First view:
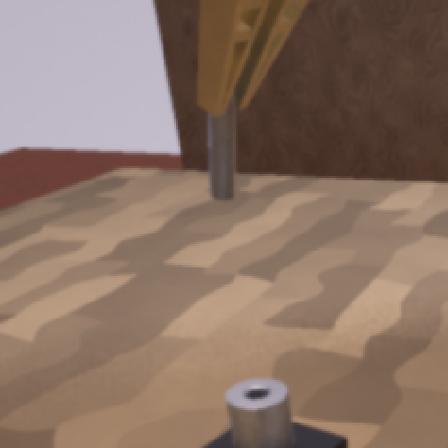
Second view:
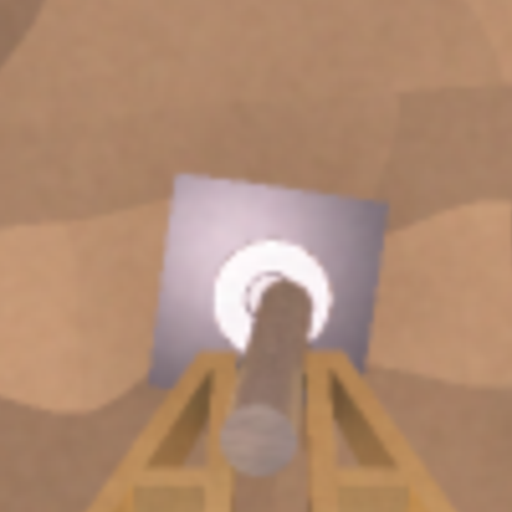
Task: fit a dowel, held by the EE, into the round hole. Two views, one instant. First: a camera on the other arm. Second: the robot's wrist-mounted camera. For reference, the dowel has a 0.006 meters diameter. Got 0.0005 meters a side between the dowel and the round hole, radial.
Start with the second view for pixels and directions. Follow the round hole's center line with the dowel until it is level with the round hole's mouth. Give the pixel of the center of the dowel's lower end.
x=271, y=289
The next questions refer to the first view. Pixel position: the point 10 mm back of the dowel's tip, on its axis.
x=221, y=151
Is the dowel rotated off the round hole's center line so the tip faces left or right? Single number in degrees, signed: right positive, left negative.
-8
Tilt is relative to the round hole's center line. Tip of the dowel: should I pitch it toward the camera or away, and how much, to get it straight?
Toward, 12°
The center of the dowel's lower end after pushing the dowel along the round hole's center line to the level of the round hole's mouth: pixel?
x=252, y=391
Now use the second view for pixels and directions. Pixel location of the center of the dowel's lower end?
x=286, y=305
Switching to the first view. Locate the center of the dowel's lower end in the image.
x=222, y=195
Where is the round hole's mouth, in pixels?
x=256, y=392
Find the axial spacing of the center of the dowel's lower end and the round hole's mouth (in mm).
52.2
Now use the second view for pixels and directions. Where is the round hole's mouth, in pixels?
x=271, y=299
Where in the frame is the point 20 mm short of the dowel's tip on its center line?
x=273, y=366
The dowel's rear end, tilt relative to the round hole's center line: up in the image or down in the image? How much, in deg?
13 degrees down
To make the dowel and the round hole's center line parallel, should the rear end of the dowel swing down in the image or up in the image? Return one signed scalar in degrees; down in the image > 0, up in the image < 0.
-13
